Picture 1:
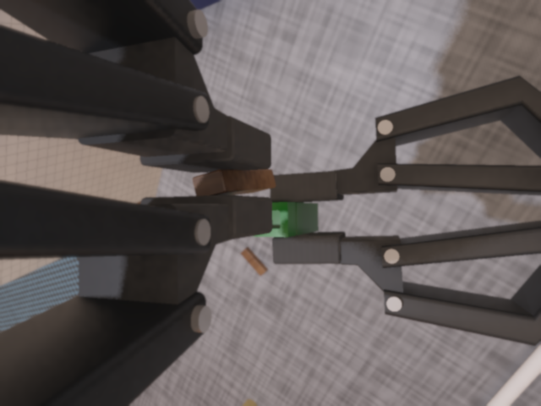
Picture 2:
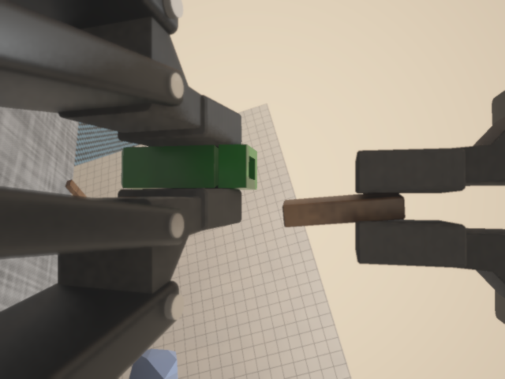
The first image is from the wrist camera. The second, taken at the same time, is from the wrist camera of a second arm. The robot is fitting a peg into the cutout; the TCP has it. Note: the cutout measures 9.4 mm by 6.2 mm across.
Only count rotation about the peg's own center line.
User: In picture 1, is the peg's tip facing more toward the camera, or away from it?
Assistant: Away

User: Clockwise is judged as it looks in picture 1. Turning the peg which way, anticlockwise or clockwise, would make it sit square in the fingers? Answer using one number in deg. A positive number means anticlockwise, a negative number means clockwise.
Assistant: -11
